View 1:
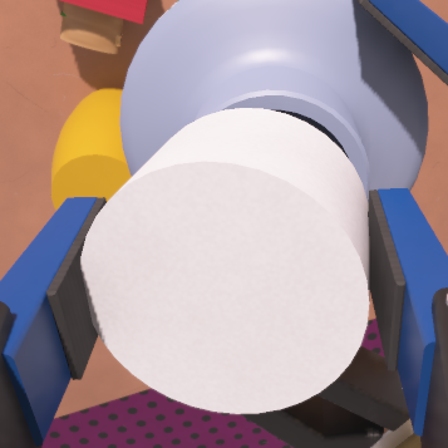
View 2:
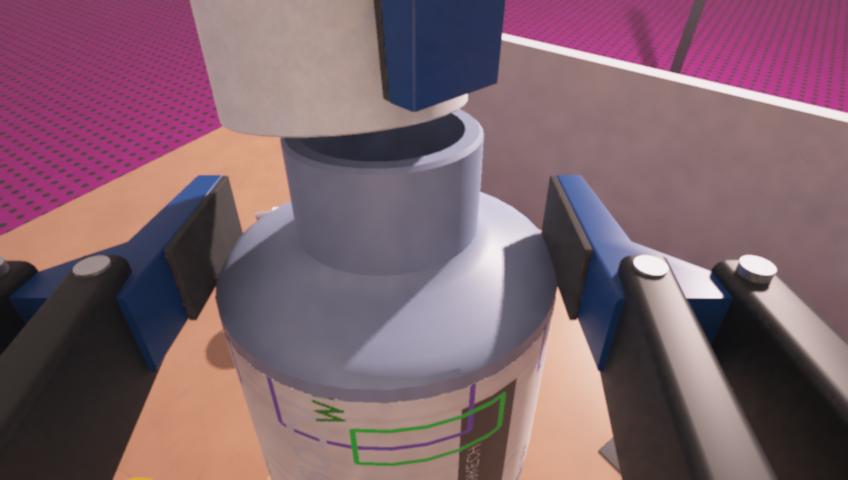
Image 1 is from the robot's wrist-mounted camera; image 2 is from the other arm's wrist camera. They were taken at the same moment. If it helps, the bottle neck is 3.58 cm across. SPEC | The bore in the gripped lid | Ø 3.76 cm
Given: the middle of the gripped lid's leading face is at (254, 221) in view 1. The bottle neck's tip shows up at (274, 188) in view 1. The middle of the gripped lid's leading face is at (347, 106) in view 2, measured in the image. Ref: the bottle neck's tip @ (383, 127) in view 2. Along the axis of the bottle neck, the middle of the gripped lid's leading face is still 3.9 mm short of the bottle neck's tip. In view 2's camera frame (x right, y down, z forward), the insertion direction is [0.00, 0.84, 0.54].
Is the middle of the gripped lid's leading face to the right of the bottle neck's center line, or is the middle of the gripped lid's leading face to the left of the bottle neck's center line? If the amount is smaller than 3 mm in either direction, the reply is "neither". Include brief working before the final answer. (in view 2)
Leading end at (347, 106), bottle neck at (383, 127)
Gap along the axis ≈ 3.9 mm
Pushed straight on, it lands at (349, 127)
Its miss has a component of 33.5 px to the left
Scale that way ≈ 5.66 px/mm
Offset = 33.5 / 5.66 = 5.9 mm
=> left
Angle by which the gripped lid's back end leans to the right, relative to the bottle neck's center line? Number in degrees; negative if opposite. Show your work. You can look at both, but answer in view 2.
Leading end at (347, 106)
10 mm back along its center line: (339, 44)
If it were straight, that would be at (341, 45)
The difference has a component of 2.6 px to the left
At about 6.21 px/mm, that's 2.6 / 6.21 = 0.4 mm
Its back end leans asin(0.4 / 10) = 2° that way, so its leading end points to the right
=> -2
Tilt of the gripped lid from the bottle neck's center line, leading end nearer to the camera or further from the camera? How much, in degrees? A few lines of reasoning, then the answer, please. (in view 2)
Leading end at (347, 106)
10 mm back along its center line: (339, 44)
If it were straight, that would be at (341, 45)
The difference has a component of 1.7 px further from the camera
At about 1.32 px/mm, that's 1.7 / 1.32 = 1.3 mm
Its back end leans asin(1.3 / 10) = 7° that way, so its leading end points nearer to the camera
=> 7° nearer
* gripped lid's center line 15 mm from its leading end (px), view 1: (239, 259)
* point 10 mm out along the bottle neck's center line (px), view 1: (273, 211)
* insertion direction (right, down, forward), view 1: [-0.01, -0.50, 0.87]
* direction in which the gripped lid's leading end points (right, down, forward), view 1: [0.12, -0.47, 0.88]
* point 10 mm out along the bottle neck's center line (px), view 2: (379, 69)
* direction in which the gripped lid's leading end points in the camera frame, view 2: [0.06, 0.90, 0.43]
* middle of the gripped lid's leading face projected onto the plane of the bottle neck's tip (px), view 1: (255, 212)
